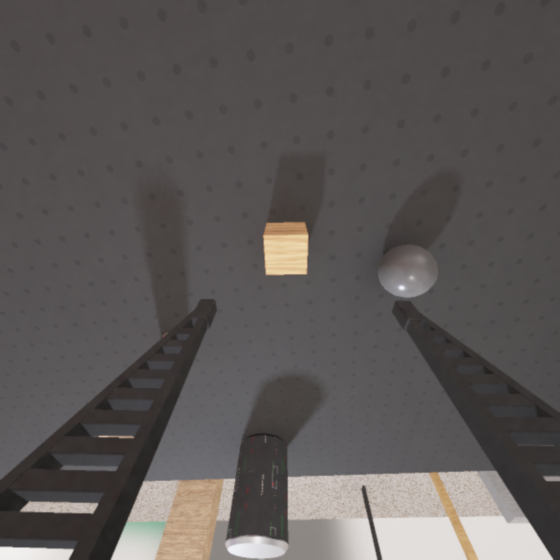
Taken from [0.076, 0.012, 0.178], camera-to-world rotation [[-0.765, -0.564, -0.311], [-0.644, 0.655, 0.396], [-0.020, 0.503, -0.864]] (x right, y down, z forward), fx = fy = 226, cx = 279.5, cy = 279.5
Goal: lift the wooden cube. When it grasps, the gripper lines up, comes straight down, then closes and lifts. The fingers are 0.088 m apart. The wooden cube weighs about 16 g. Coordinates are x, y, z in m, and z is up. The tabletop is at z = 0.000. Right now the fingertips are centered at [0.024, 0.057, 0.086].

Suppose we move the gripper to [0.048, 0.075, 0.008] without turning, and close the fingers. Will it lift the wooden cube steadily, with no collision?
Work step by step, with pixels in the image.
Open fingertips: [204, 243] and [314, 244]
Their height above the table: 0.008 m
Way in: clear.
The fingers overlap it by 0.022 m from their tips.
Width at the pads: 0.029 m
Once gripped, the pads press on it head-on.
Weight: about 16 g
Center of mass: [285, 247], 0.000 m horizontally from the middle of where it's gripped
The pads can hold that.
Answer: Yes

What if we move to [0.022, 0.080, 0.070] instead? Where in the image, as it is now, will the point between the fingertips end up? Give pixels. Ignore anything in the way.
[277, 314]

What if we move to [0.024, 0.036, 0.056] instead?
[325, 251]
